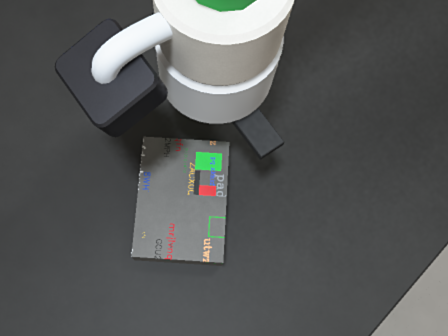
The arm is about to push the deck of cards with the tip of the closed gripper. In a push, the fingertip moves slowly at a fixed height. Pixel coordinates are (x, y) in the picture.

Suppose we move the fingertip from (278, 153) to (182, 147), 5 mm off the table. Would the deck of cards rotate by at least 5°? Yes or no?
Yes
